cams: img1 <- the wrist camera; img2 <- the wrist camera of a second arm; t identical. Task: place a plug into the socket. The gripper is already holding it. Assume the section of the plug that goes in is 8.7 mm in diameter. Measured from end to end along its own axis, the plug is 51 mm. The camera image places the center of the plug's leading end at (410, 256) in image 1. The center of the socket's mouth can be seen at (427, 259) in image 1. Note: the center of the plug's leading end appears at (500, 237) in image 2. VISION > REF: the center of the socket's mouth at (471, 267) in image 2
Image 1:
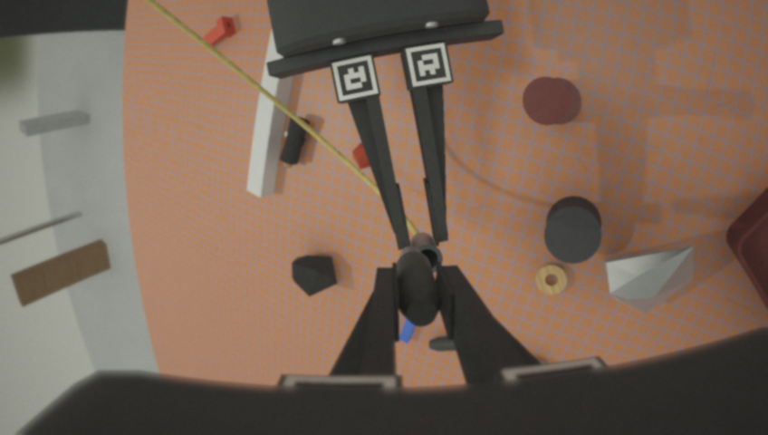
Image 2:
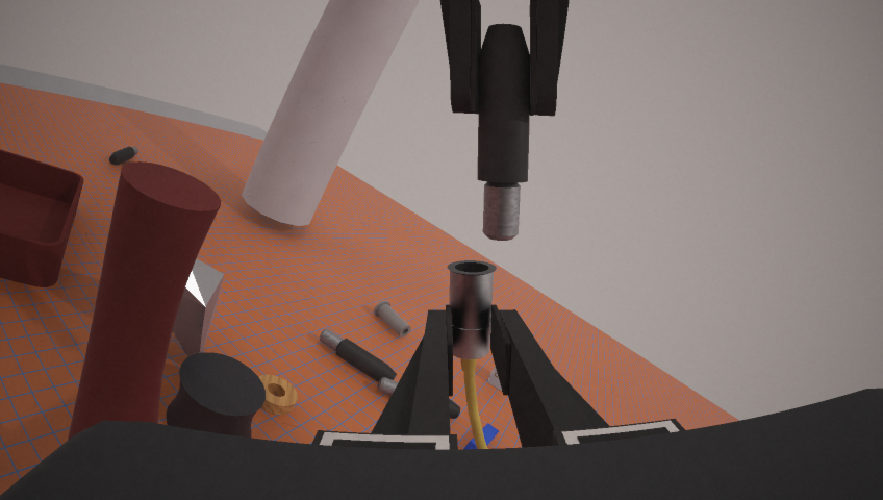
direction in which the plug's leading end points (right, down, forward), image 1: [0.01, -0.19, 0.98]
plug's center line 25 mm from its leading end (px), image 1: (415, 279)
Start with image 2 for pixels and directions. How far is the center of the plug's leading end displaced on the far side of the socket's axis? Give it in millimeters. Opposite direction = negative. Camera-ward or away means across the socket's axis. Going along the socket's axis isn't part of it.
-4.9
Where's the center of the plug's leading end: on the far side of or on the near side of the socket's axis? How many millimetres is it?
4.9 mm to the near side
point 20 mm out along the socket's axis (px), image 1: (432, 276)
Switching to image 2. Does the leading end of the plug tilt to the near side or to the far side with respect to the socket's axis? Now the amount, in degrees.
0°
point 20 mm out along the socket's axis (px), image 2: (473, 190)
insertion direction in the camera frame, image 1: [0.01, -0.19, 0.98]
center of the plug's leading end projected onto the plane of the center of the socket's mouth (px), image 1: (409, 249)
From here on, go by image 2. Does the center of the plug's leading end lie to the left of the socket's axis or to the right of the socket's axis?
right
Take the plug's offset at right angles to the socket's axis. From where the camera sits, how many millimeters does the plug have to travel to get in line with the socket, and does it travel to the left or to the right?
6.9 mm, to the left
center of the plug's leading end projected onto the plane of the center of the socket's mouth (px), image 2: (498, 274)
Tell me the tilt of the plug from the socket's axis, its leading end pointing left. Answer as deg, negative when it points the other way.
0
